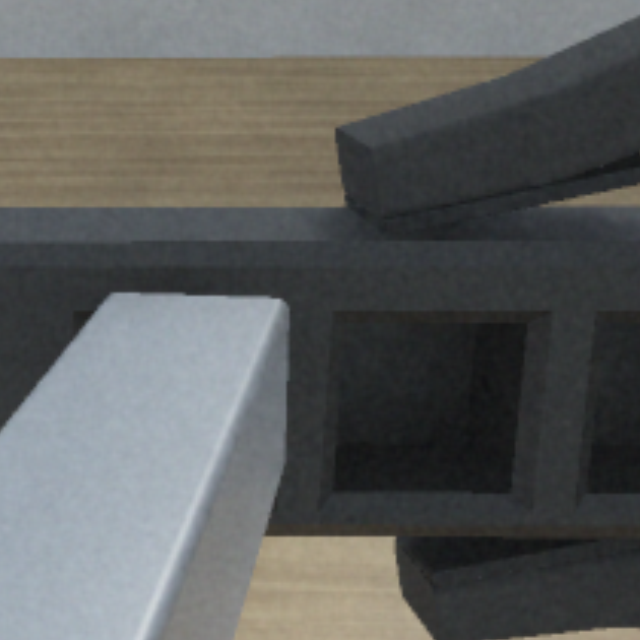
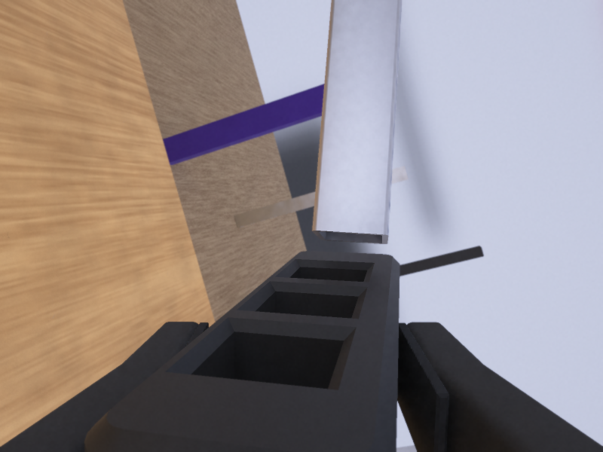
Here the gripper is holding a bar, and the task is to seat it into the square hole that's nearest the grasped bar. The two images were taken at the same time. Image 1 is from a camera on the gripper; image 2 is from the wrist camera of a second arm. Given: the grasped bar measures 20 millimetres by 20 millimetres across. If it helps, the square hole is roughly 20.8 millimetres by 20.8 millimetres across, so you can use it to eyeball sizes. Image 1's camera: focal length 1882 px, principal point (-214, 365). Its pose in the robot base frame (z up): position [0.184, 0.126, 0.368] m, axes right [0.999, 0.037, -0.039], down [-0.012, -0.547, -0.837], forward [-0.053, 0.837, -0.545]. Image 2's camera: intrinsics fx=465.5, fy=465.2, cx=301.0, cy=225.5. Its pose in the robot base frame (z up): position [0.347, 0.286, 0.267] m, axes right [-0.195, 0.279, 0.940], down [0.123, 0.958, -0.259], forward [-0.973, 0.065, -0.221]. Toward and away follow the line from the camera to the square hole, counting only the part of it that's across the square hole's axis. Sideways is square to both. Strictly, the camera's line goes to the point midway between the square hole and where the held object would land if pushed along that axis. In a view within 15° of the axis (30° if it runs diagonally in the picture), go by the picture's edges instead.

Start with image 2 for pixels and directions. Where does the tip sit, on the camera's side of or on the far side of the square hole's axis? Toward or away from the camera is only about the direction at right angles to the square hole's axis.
Camera's side

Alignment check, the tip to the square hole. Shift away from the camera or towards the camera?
Away

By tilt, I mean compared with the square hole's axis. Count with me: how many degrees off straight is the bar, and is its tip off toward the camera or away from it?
16 degrees, toward the camera.

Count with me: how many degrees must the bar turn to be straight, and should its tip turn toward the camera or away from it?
16 degrees, away from the camera.

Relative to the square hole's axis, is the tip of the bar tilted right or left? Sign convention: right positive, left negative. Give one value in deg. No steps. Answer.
-3

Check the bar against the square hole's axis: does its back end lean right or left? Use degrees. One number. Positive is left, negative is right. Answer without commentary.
-3

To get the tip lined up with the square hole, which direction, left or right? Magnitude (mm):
6 mm left
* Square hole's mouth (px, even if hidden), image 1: (176, 413)
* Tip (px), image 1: (194, 383)
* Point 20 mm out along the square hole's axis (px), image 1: (204, 470)
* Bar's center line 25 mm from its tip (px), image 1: (161, 448)
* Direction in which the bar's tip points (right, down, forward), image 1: [0.33, -0.25, 0.91]
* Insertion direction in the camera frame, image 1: [0.05, -0.28, 0.96]
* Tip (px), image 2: (351, 237)
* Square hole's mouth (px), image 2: (328, 269)
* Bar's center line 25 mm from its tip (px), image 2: (357, 151)
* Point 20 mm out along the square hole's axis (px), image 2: (329, 199)
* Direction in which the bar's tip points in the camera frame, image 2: [-0.09, 0.99, -0.15]
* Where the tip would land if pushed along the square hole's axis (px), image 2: (351, 270)
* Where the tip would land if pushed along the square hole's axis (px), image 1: (181, 359)

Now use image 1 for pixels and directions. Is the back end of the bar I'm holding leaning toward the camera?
Yes.

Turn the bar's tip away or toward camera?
toward

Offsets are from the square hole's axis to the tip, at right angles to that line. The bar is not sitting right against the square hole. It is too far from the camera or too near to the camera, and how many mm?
Too near to the camera, by 6 mm.

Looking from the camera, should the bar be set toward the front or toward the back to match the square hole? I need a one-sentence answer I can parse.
It should be set toward the back.
